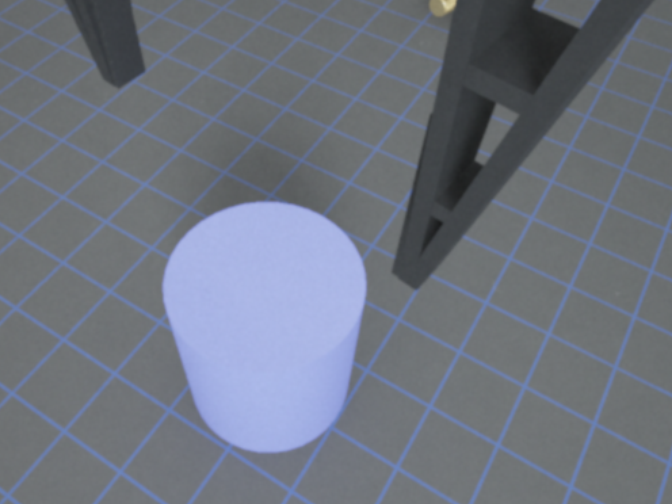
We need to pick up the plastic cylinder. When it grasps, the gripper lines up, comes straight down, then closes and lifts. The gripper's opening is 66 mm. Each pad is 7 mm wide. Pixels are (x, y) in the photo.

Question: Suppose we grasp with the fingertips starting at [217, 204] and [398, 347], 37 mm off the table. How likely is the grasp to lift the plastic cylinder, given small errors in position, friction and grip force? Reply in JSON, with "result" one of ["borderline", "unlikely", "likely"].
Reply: {"result": "borderline"}
